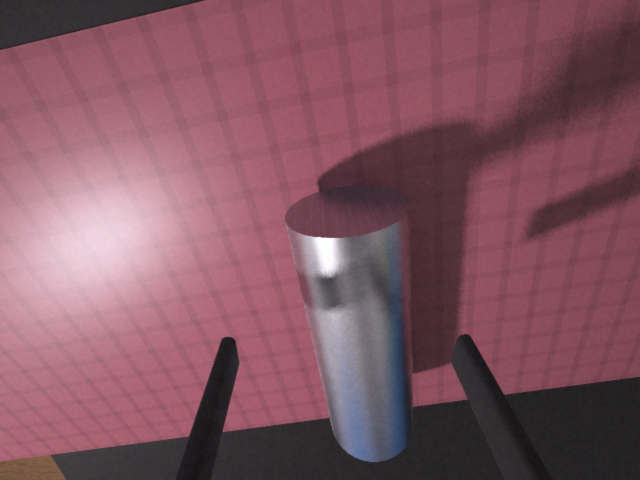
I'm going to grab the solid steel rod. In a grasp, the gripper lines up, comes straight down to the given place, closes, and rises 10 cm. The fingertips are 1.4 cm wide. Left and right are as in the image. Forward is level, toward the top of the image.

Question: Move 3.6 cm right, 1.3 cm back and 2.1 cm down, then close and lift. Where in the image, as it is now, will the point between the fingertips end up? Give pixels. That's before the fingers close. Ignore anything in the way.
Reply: (429, 330)

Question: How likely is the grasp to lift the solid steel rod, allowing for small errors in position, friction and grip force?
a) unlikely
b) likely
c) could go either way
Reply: a
